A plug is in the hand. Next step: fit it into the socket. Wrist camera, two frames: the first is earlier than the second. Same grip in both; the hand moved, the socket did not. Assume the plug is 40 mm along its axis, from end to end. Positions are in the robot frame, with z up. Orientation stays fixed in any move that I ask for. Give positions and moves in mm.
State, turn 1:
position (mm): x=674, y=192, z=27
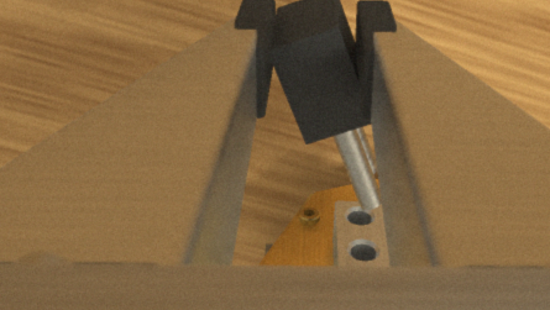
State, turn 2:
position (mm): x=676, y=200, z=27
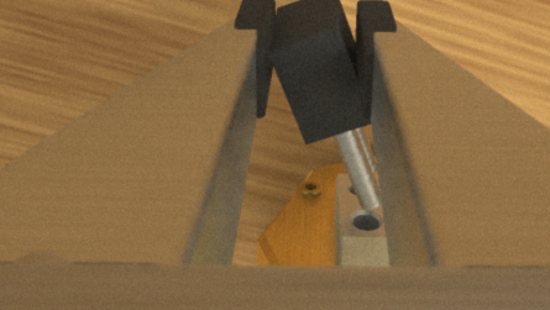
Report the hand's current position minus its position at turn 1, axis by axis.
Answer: x=2, y=8, z=0
